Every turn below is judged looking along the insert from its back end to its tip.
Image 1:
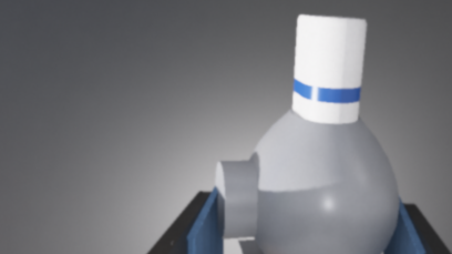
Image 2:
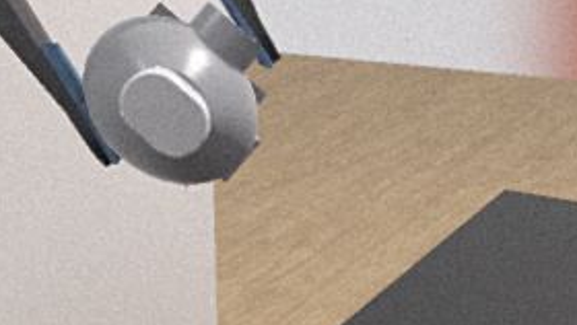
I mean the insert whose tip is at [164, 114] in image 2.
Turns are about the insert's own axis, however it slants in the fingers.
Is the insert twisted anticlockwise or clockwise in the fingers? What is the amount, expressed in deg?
Clockwise, 17°
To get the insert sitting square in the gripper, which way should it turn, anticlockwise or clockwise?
Anticlockwise
